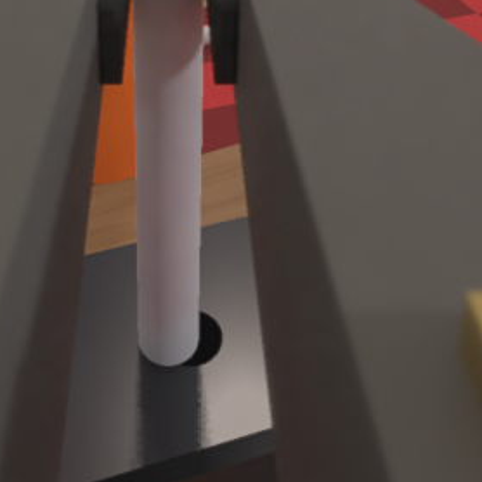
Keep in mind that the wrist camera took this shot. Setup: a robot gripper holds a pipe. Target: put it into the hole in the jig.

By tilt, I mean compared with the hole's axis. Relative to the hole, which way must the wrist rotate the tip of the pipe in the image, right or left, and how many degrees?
Right, 3 degrees
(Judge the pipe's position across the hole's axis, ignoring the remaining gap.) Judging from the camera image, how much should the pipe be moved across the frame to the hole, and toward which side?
3 mm toward the right
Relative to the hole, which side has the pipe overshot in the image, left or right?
Left
